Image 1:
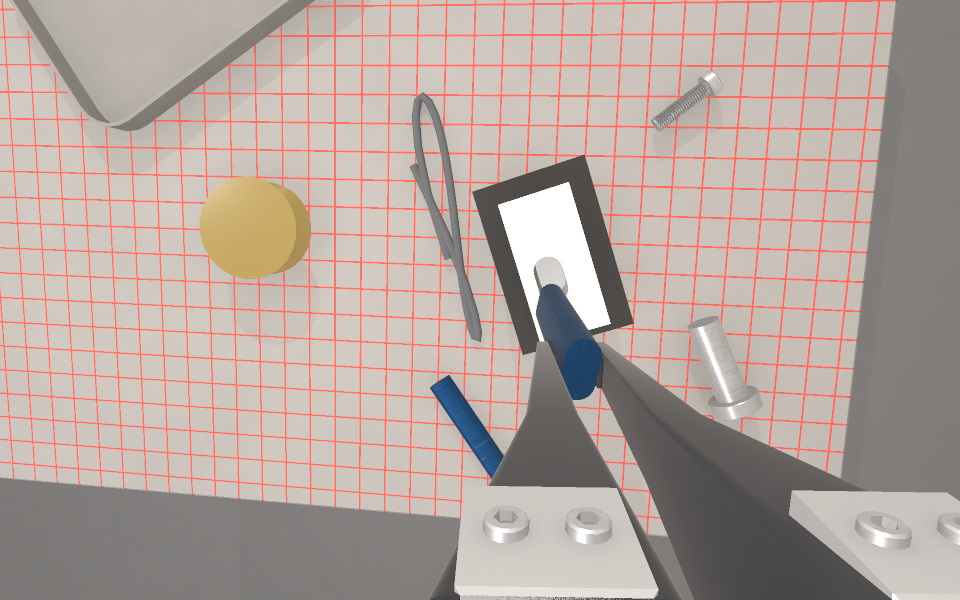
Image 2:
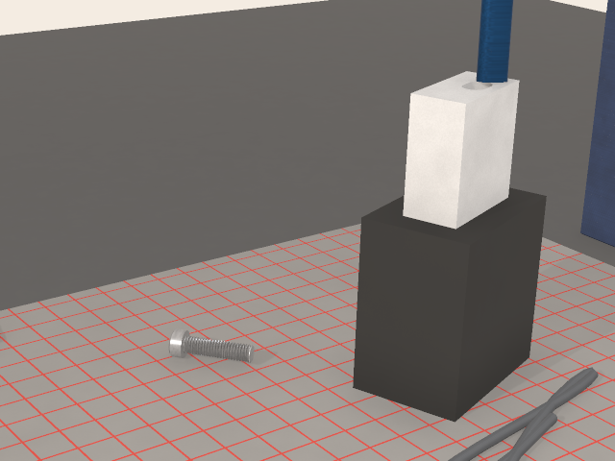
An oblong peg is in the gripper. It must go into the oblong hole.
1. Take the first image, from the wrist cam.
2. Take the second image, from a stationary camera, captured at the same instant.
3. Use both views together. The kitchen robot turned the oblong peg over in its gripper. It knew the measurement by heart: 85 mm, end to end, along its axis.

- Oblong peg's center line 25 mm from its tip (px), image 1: (555,317)

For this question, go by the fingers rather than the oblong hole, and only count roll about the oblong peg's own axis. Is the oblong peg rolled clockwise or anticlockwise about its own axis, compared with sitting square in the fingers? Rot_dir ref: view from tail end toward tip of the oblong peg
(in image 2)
Clockwise
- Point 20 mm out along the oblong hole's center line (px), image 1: (551,284)

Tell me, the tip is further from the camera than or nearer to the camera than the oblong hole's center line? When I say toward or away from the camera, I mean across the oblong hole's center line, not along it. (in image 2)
Further
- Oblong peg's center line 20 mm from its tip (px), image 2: (494,41)
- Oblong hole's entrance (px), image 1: (550,279)
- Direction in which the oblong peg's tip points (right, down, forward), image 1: [0.02, -0.20, 0.98]
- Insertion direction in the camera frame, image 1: [0.11, -0.12, 0.99]
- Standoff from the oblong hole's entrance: 1.0 mm

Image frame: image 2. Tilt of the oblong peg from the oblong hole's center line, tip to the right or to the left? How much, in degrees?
Right, 1°

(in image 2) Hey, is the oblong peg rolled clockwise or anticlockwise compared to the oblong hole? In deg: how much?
Clockwise, 29°

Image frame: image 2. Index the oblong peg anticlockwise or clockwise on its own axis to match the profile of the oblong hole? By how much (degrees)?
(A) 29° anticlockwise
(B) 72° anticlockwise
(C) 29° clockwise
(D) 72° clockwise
A

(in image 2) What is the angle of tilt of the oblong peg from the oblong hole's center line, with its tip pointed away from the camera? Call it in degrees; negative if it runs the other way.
-7

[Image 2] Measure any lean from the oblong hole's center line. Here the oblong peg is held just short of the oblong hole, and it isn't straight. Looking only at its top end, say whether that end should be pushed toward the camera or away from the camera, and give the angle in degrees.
Toward the camera, 7°
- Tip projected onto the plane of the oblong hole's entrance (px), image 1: (549,303)
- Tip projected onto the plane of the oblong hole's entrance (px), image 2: (491,83)
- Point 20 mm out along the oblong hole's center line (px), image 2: (480,46)
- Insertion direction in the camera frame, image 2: [-0.03, 0.93, 0.35]
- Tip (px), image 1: (549,304)
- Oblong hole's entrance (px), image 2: (477,85)
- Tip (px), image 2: (491,81)

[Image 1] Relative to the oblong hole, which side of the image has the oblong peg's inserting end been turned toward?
Left

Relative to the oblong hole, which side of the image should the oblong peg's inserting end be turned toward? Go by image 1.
Right

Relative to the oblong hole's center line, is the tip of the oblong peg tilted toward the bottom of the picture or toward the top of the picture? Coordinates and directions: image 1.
Up

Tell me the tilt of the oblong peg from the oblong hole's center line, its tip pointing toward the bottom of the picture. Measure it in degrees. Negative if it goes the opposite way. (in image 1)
-5
